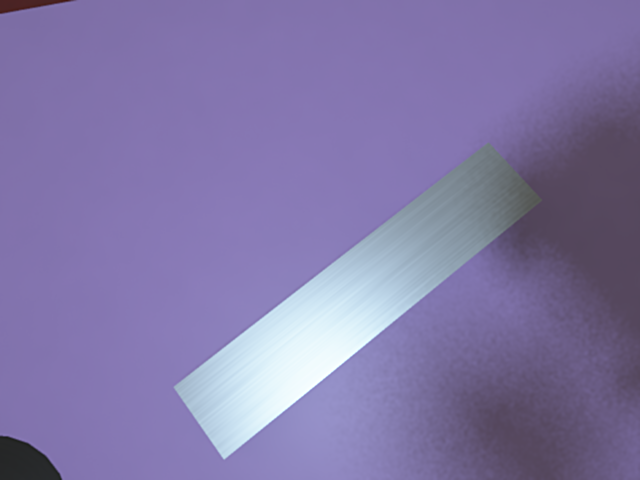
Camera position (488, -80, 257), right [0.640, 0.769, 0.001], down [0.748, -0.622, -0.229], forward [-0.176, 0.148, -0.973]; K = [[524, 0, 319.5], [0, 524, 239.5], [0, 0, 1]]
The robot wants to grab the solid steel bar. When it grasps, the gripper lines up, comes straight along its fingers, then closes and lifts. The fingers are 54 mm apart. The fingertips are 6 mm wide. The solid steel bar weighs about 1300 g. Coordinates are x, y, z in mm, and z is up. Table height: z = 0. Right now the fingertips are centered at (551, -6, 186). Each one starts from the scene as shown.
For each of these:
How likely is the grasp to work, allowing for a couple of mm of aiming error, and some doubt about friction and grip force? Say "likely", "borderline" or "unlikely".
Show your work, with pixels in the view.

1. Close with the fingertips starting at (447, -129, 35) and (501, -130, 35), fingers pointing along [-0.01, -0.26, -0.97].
Open fingertips: (165, 362) and (242, 474)
Their height above the table: 35 mm
Way in: clear.
Between the pads: nothing. They close 9 mm short of it.
Answer: unlikely

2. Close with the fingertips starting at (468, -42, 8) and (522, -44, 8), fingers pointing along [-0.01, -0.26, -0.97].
Open fingertips: (354, 278) and (427, 370)
Their height above the table: 8 mm
Way in: a finger hits the solid steel bar at (369, 261).
Answer: unlikely

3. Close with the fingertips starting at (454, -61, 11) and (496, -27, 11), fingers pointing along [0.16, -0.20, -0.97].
Open fingertips: (304, 279) and (416, 302)
Their height above the table: 11 mm
Way in: a finger hits the solid steel bar at (425, 283).
Answer: unlikely
